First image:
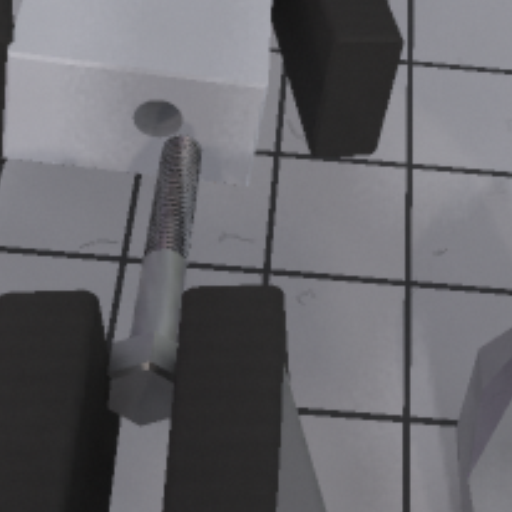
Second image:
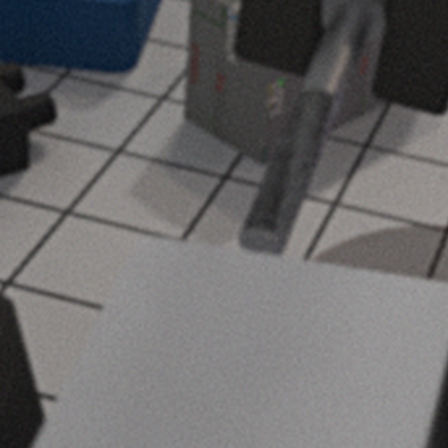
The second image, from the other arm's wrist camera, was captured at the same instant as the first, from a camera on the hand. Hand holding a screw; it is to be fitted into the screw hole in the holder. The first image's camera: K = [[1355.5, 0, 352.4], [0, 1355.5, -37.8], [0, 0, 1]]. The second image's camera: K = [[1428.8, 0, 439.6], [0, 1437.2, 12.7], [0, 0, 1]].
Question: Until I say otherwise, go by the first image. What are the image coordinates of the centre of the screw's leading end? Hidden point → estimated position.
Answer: x=182, y=149
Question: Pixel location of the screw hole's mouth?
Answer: x=158, y=118
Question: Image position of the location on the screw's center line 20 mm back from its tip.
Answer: x=160, y=293
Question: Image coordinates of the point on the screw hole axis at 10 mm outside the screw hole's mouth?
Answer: x=148, y=188
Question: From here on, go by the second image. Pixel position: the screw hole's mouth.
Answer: x=275, y=303
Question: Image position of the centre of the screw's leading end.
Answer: x=260, y=246
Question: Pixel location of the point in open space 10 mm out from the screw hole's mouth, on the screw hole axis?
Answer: x=310, y=212
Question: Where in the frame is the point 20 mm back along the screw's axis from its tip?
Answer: x=329, y=75
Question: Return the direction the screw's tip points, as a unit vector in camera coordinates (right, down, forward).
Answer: [-0.23, 0.66, -0.71]
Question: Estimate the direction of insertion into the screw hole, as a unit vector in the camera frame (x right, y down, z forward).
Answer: [-0.20, 0.60, -0.77]
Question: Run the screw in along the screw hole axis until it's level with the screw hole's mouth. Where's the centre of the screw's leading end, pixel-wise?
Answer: x=241, y=292
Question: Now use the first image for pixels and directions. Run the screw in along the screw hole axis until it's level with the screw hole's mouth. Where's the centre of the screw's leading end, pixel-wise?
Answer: x=186, y=117
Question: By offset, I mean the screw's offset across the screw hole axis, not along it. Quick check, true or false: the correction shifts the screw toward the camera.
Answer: False
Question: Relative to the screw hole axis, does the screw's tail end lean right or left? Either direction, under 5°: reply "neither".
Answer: neither
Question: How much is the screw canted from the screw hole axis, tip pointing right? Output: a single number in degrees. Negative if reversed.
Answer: 1
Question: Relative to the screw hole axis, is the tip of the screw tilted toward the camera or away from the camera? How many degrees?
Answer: 5° away
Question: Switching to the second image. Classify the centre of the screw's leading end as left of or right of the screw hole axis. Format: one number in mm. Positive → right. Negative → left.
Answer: -2.8
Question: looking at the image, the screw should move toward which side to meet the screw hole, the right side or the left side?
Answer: the right side
